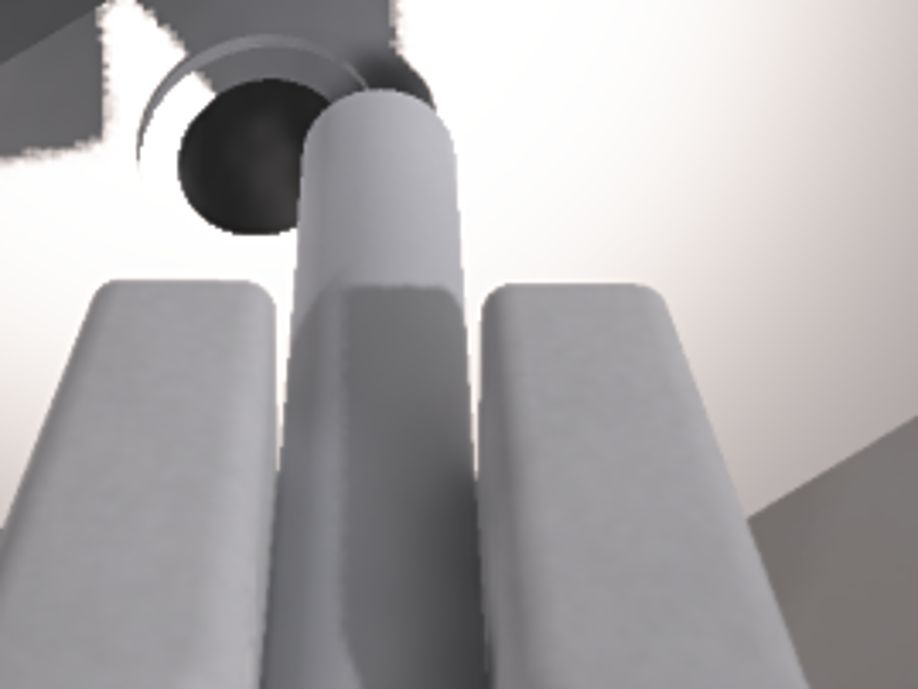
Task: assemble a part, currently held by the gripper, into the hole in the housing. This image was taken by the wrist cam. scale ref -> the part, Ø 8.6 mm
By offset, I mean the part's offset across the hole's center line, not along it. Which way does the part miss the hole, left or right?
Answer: right
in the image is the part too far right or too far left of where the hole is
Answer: too far right
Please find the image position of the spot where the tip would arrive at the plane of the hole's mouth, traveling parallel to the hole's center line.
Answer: (376, 151)
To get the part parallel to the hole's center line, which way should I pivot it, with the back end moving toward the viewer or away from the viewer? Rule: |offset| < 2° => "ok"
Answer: Away
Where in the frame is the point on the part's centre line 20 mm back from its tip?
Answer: (378, 365)
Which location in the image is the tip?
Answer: (379, 159)
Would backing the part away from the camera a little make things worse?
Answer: Yes
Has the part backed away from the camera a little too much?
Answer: Yes
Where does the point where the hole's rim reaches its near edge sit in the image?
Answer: (237, 84)
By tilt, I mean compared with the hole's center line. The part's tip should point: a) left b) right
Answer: a
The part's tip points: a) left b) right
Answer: b
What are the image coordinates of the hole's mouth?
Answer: (263, 158)
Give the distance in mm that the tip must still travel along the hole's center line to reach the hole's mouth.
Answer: 1.0 mm
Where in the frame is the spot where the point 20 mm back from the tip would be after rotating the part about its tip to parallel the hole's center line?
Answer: (462, 366)
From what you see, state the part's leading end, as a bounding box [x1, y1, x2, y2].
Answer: [303, 90, 456, 228]
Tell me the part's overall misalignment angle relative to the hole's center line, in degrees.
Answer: 11
